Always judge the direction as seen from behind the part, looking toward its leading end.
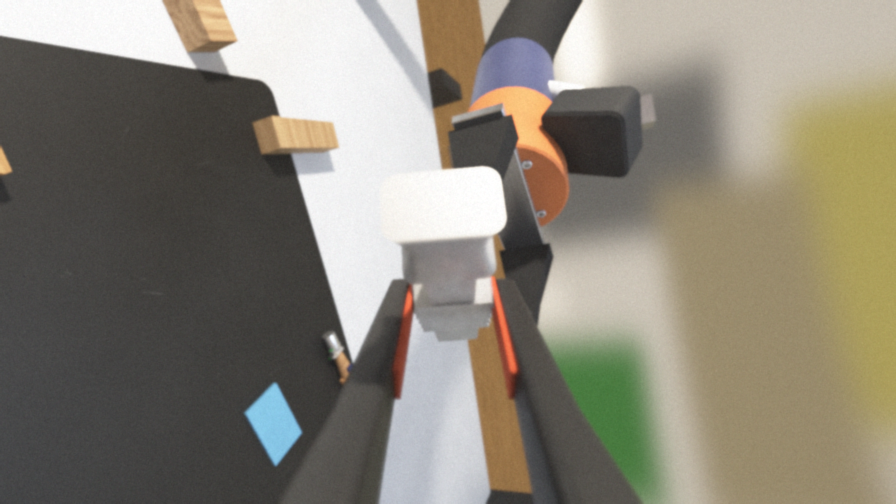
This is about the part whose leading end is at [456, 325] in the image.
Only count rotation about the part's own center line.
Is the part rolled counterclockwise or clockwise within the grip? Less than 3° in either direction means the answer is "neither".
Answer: Counterclockwise
